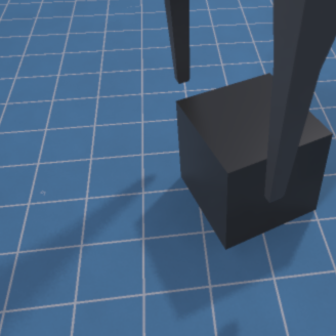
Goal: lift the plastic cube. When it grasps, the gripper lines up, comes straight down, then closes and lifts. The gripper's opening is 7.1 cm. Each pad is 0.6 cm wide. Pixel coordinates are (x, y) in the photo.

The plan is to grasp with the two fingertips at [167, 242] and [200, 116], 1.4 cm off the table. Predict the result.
It slips out as the fingers close.
